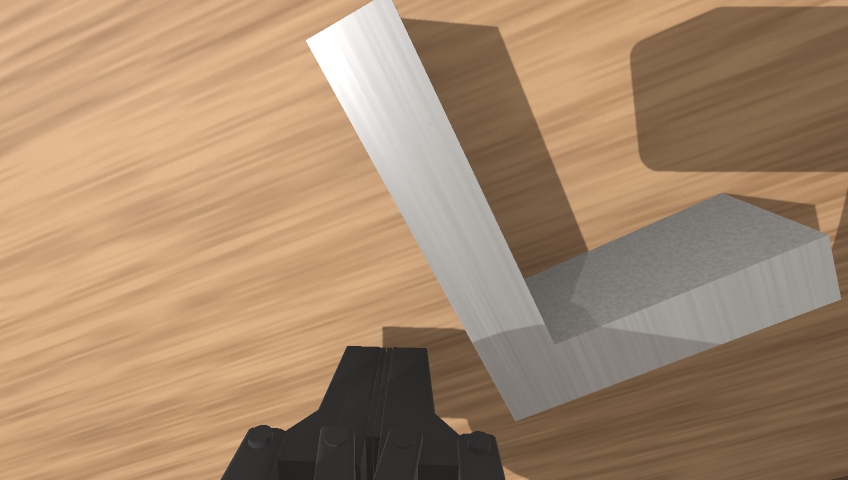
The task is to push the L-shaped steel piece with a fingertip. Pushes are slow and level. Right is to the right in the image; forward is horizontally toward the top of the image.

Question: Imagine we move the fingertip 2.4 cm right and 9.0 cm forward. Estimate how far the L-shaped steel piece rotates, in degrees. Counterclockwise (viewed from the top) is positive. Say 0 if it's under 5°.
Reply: -33

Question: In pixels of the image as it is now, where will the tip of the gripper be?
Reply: (487, 30)

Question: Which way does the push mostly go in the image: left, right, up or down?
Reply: up

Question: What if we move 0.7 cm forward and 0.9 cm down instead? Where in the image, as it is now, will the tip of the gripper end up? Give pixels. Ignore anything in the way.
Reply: (389, 344)

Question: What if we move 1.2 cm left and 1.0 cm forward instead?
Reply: (340, 353)

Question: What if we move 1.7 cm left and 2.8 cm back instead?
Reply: (333, 457)
